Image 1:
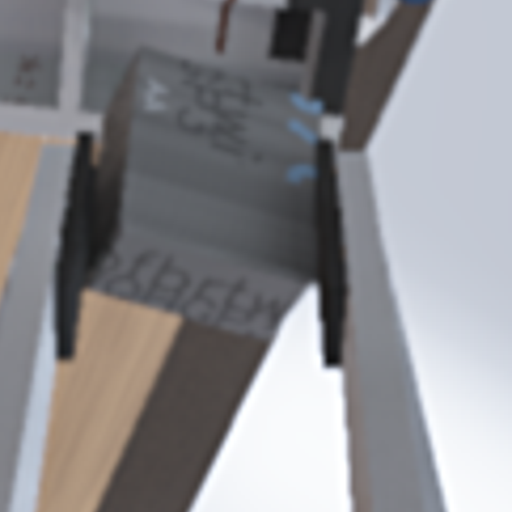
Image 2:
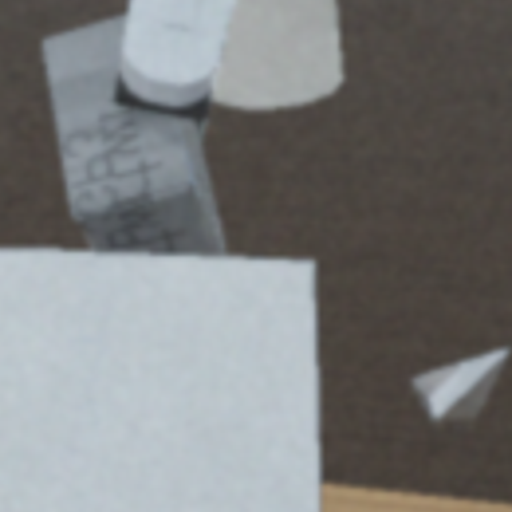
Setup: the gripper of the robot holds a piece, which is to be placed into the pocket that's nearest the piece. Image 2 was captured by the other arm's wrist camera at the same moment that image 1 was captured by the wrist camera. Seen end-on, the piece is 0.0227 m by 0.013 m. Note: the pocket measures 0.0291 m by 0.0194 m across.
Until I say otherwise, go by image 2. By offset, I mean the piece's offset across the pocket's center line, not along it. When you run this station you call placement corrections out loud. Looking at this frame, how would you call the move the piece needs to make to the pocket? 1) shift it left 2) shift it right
1
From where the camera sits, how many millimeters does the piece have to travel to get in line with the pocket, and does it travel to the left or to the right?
3 mm, to the left
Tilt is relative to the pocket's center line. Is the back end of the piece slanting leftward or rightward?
It slants leftward.
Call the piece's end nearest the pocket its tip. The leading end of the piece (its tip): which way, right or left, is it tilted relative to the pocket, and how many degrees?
Right, 11°
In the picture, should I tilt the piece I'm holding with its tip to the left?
Yes
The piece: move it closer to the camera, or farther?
Farther
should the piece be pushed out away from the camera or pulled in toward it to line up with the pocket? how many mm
pushed out away from the camera, 2 mm
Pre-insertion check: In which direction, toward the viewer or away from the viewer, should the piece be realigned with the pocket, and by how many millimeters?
Away from the viewer, 2 mm
